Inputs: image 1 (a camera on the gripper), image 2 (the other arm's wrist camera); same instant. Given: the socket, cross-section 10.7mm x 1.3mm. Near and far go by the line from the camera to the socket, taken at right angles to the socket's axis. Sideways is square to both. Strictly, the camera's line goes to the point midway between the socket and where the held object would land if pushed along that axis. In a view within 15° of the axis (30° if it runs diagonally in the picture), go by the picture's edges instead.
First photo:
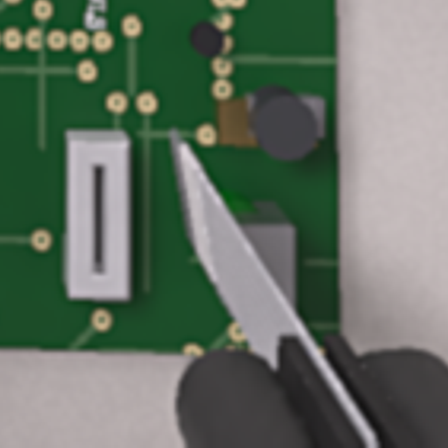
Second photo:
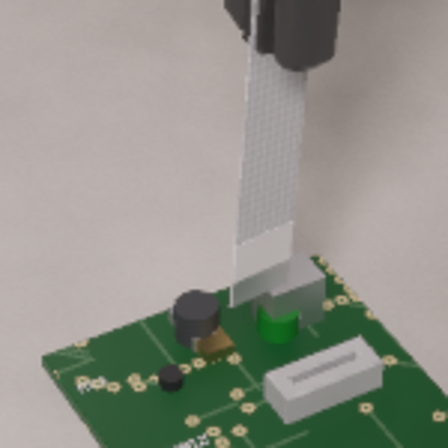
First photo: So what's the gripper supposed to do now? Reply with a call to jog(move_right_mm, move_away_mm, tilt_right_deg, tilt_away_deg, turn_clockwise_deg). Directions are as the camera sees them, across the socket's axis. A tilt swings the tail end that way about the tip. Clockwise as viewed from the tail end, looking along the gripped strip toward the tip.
jog(-8.8, 3.4, -1, -6, 11)
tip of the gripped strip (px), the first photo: [181, 182]
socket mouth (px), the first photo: [99, 221]
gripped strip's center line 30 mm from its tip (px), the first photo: [273, 336]
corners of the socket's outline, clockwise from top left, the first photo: [93, 166], [106, 167], [106, 275], [93, 275]
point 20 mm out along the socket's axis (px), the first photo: [124, 289]
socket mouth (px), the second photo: [324, 365]
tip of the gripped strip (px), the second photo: [258, 293]
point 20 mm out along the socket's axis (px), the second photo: [330, 256]
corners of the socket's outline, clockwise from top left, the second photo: [289, 376], [355, 350], [360, 355], [293, 382]
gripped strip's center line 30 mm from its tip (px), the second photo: [275, 101]
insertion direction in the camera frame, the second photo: [-0.04, 0.72, 0.69]
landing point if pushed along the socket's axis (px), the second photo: [257, 354]
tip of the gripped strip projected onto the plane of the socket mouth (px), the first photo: [163, 152]
